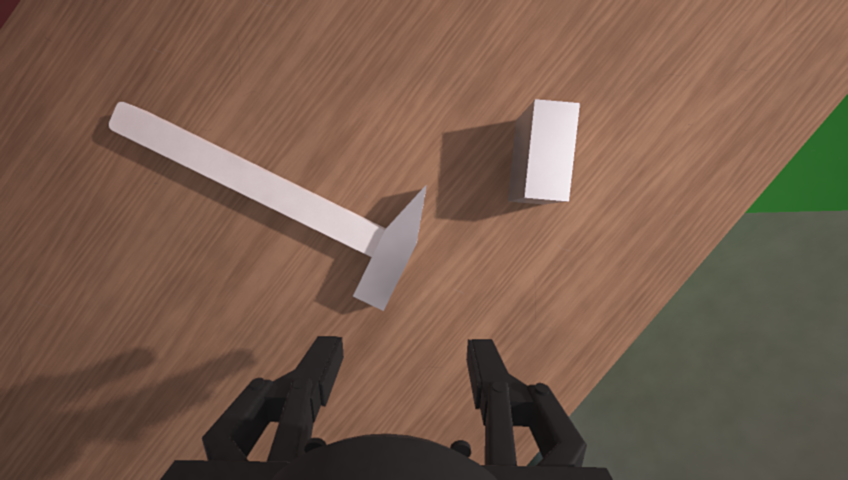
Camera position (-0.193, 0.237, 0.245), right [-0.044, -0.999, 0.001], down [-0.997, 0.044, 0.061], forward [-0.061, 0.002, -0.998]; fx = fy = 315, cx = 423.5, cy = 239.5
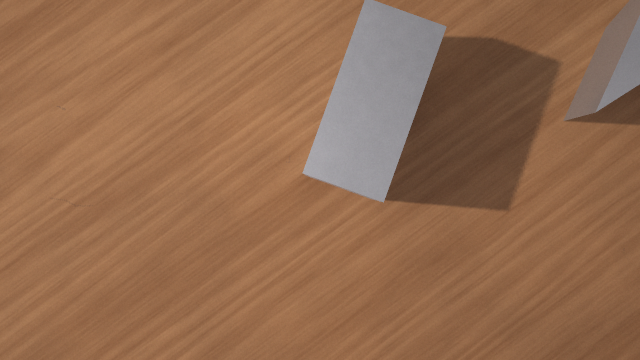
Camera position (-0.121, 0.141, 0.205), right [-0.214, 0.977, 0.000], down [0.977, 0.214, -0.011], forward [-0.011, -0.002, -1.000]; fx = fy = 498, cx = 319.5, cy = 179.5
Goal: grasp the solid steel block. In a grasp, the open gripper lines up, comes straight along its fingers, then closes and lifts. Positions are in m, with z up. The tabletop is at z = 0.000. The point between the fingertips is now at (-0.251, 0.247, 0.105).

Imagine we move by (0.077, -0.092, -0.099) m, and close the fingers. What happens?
It's held firmly, and lifts cleanly.

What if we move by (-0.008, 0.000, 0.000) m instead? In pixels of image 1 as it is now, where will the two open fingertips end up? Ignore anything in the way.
(344, 364) and (467, 366)

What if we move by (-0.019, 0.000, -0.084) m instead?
(374, 325) and (451, 327)
